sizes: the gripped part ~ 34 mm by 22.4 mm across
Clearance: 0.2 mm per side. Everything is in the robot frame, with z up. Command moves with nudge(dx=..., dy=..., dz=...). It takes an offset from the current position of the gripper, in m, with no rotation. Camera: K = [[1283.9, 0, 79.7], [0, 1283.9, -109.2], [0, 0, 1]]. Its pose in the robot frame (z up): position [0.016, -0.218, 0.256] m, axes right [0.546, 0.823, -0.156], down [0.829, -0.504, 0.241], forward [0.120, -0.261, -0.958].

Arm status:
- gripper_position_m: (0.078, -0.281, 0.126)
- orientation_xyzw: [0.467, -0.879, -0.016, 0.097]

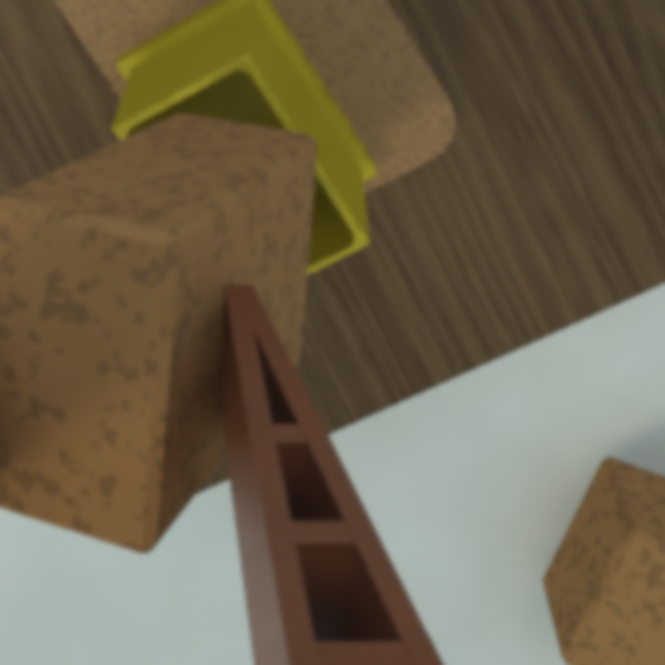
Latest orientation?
[0.467, -0.879, -0.016, 0.097]
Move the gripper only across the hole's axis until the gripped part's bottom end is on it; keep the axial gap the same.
nudge(dx=0.000, dy=0.000, dz=0.000)
